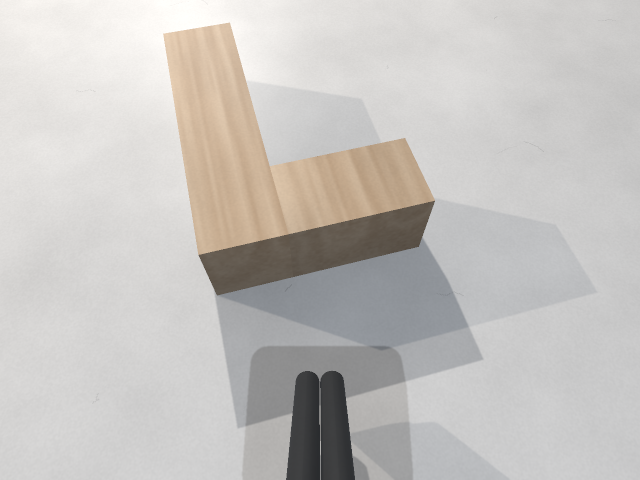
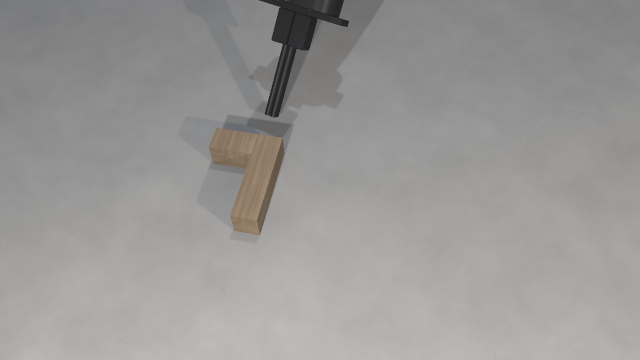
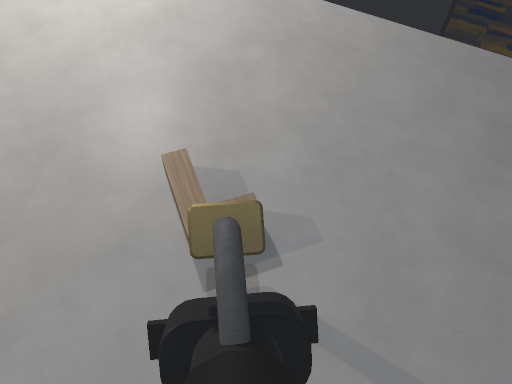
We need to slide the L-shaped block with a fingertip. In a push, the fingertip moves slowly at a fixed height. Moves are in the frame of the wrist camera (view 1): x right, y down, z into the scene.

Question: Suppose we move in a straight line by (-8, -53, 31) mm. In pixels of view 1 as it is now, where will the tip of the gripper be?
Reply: (294, 197)

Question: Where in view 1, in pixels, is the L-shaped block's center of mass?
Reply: (260, 165)

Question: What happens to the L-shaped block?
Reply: It slides, and turns counterclockwise by about 5° (seen from above).

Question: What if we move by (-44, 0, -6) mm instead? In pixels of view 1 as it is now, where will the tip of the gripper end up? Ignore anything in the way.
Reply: (140, 401)

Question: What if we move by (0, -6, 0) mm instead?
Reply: (319, 371)
